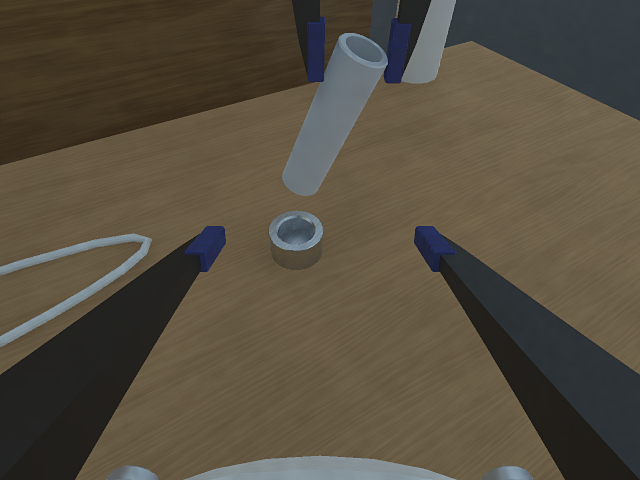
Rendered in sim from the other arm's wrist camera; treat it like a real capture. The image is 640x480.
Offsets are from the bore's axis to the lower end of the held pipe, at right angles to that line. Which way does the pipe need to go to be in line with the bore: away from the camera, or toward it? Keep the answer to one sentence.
It needs to go toward the camera.
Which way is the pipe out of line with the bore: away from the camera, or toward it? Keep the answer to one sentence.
It is out of line away from the camera.
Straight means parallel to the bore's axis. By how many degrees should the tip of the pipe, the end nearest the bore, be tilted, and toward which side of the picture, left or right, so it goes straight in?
19° to the right
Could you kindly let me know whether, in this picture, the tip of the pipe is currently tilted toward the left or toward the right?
The tip is tilted toward the left.
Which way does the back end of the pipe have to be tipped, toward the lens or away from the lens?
Away from the lens
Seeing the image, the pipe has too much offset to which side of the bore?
The right
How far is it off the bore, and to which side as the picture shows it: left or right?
5.0 mm to the right
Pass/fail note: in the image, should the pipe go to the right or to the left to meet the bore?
To the left
